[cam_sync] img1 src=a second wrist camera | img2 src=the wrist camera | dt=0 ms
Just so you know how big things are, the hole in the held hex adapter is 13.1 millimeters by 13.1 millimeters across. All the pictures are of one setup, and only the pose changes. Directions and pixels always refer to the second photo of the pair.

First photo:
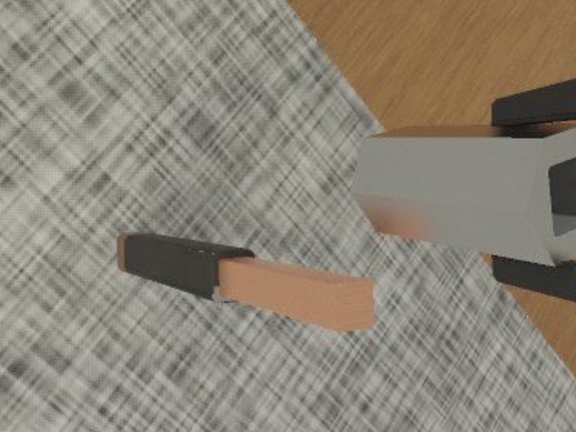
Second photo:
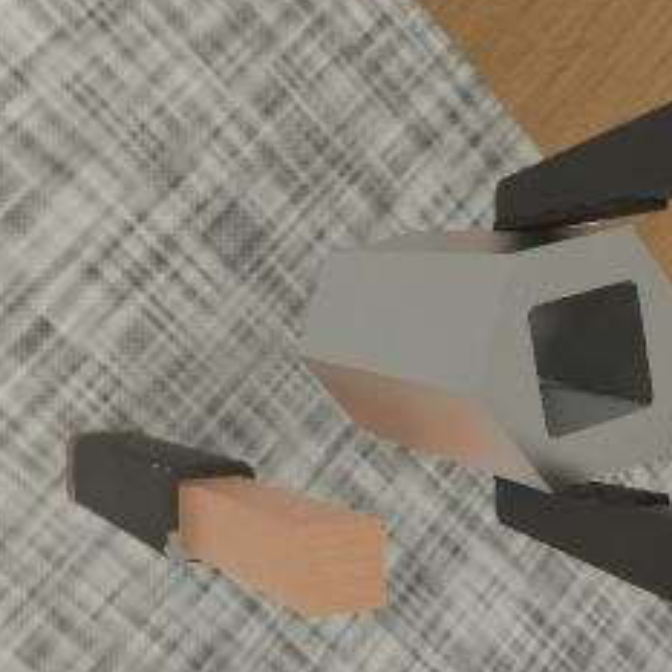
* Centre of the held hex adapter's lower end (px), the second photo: (389, 329)
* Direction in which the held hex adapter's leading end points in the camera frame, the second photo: [-0.43, -0.06, 0.90]

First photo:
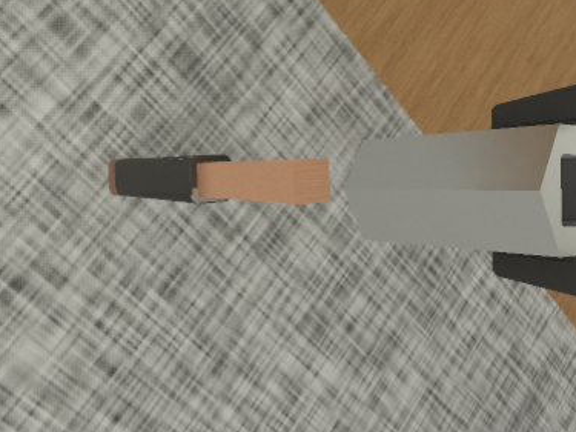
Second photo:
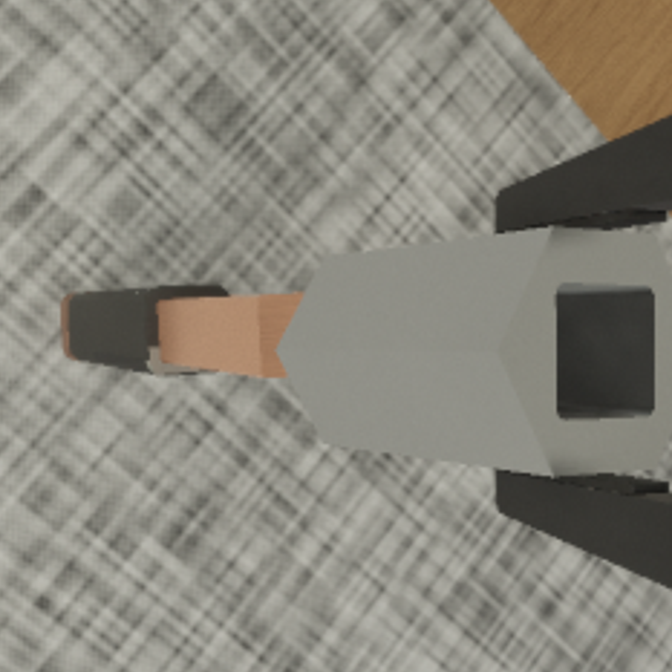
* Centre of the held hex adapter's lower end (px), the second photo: (367, 350)
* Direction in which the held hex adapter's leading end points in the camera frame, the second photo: [-0.53, 0.01, 0.85]

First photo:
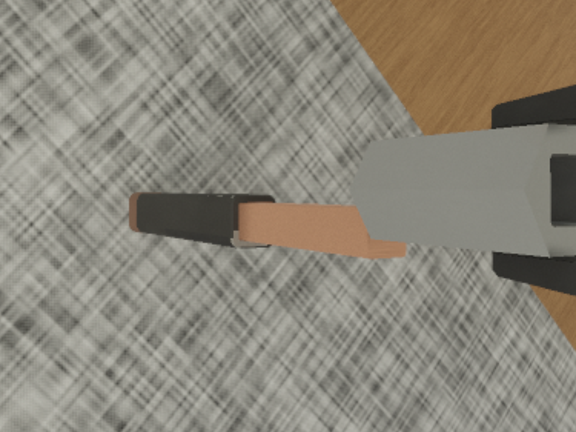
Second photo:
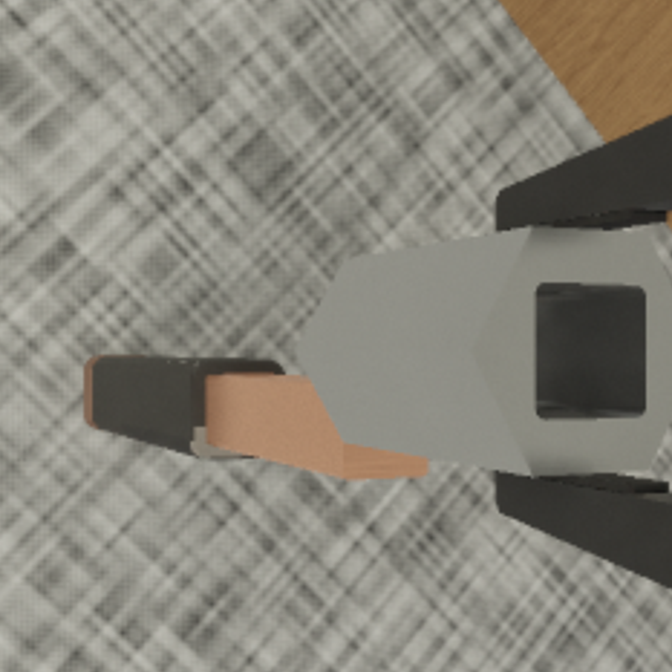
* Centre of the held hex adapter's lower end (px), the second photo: (390, 350)
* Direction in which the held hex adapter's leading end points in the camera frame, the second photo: [-0.42, 0.02, 0.91]

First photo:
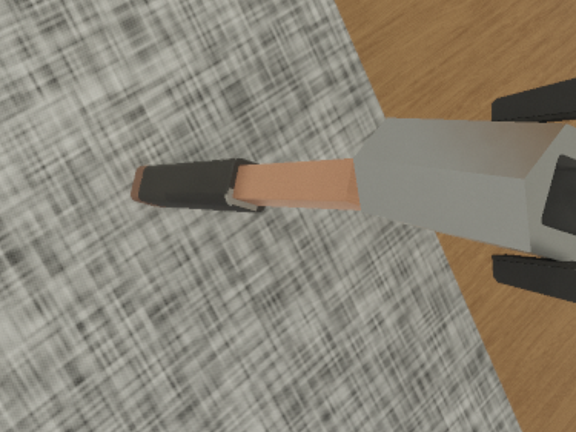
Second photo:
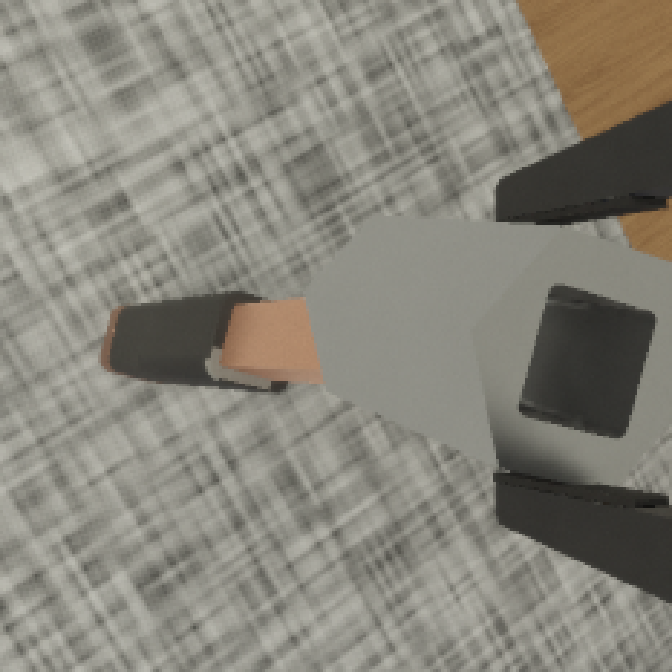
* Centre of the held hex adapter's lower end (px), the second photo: (395, 315)
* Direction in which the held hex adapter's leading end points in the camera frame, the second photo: [-0.40, -0.11, 0.91]

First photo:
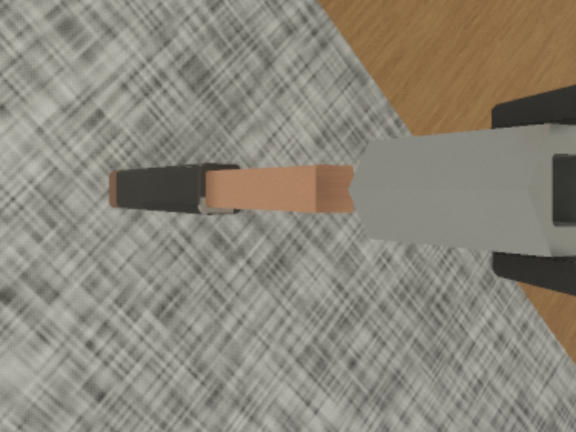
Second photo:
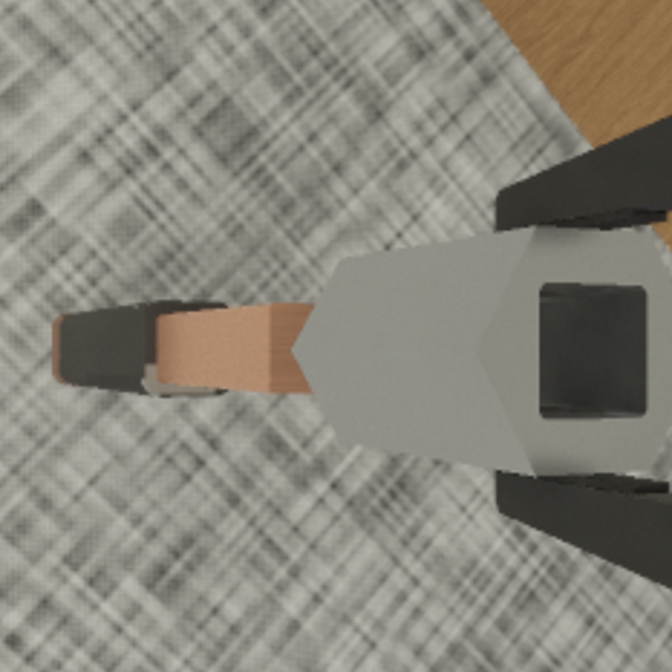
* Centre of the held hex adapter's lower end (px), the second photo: (386, 350)
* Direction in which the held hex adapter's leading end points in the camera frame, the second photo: [-0.44, 0.02, 0.90]

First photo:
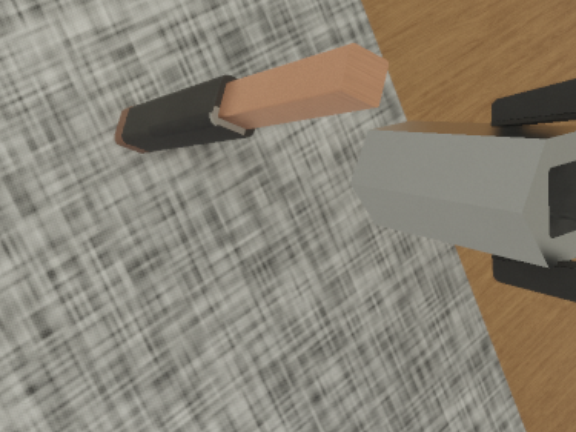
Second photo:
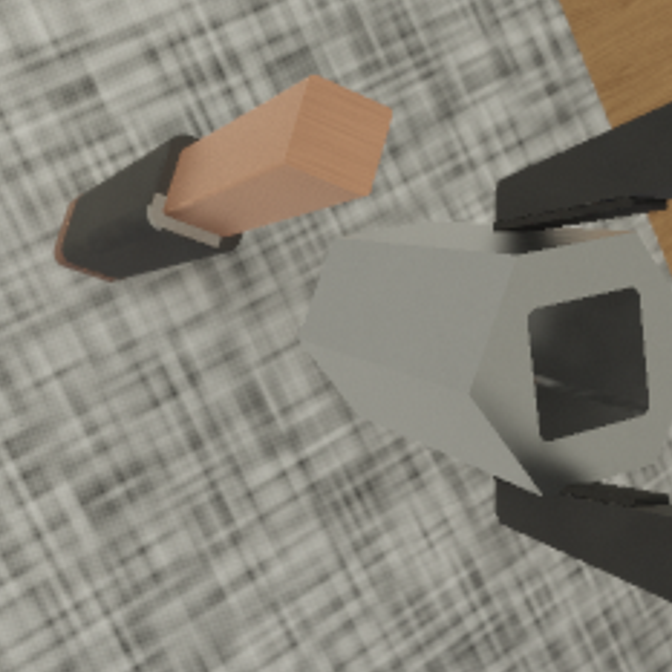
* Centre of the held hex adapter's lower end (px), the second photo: (392, 317)
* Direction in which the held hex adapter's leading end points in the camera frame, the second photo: [-0.41, -0.11, 0.91]
